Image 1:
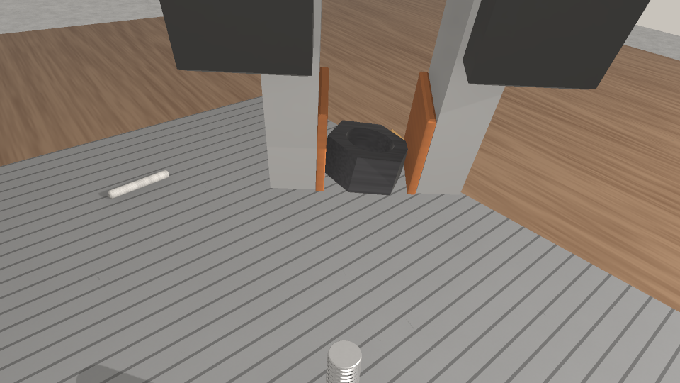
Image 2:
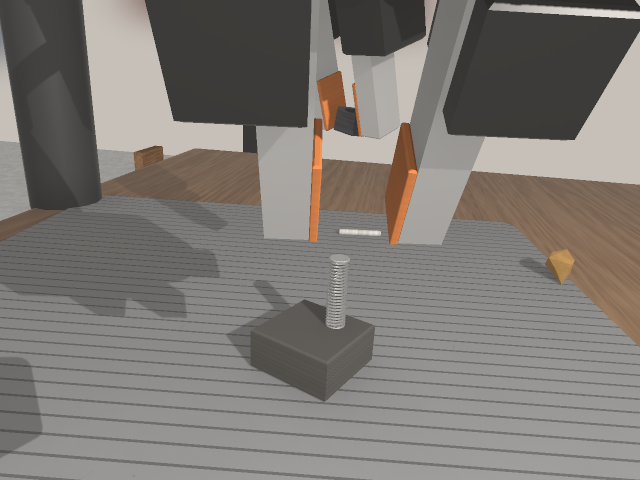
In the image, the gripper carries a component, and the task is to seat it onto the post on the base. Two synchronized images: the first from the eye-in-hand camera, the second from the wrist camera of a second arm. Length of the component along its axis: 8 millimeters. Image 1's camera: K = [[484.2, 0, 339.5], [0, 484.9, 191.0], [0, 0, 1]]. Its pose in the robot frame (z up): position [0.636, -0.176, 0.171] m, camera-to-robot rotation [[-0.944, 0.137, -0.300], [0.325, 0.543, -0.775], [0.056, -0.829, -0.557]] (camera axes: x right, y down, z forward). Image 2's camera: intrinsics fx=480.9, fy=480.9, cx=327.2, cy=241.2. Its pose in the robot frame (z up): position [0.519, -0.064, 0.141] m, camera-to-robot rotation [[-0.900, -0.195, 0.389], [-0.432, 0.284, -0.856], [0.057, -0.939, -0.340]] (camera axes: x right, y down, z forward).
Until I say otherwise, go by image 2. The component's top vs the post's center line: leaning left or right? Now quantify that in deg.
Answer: right, 7°
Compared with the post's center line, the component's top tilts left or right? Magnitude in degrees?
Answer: right, 7°
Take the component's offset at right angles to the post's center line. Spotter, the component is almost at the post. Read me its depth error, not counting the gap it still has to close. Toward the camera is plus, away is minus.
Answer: -2.0 mm
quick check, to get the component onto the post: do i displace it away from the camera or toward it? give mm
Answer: toward the camera, 2.0 mm
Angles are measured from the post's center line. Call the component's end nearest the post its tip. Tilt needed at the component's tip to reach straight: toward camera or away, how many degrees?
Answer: Toward, 6°
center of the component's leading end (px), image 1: (360, 173)
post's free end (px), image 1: (344, 353)
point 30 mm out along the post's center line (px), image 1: (352, 275)
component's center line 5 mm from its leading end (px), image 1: (366, 154)
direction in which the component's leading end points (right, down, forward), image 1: [-0.21, 0.81, 0.54]
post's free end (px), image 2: (339, 257)
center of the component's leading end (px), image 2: (352, 131)
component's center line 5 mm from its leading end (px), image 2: (354, 119)
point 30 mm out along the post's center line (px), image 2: (344, 195)
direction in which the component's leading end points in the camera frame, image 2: [-0.17, 0.88, 0.43]
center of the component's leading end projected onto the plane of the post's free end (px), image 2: (343, 256)
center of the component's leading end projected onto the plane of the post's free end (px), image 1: (344, 346)
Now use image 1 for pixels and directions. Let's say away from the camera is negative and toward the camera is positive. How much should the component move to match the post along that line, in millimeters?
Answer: +2.5 mm
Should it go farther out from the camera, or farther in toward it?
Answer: Farther in toward the camera, 2.5 mm.
